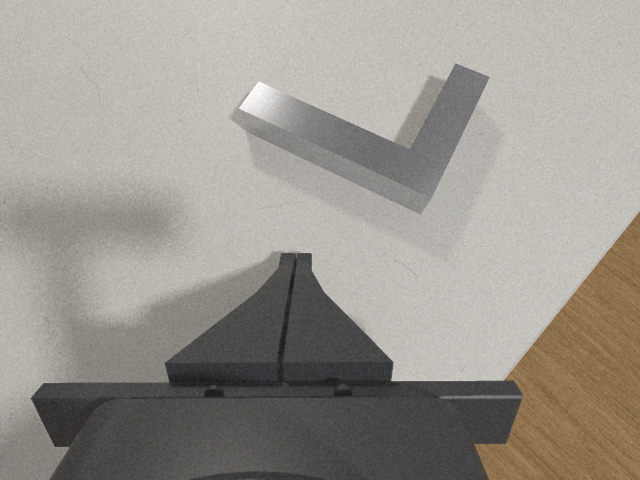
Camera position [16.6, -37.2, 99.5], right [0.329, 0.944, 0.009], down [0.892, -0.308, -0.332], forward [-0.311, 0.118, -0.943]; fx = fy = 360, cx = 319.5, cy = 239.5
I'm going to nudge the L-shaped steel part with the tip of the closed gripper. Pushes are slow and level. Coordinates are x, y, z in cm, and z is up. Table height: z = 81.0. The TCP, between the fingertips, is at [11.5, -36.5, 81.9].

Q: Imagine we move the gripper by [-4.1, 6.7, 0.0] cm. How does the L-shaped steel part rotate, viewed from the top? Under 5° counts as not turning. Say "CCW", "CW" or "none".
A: CCW
